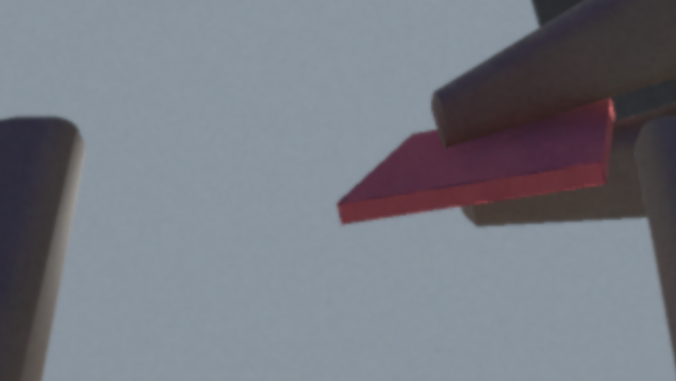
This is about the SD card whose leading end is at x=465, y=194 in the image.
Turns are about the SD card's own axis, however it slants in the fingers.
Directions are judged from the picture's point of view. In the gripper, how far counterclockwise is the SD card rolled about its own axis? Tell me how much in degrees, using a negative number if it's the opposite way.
-4.1

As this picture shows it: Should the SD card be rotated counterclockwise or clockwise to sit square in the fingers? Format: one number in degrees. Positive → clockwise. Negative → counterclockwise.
-4.1

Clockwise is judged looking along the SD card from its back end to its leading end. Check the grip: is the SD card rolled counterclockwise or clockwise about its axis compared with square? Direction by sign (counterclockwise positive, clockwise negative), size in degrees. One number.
4.1

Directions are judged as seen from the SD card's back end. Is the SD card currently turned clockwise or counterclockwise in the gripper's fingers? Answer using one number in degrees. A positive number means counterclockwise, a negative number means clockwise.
4.1
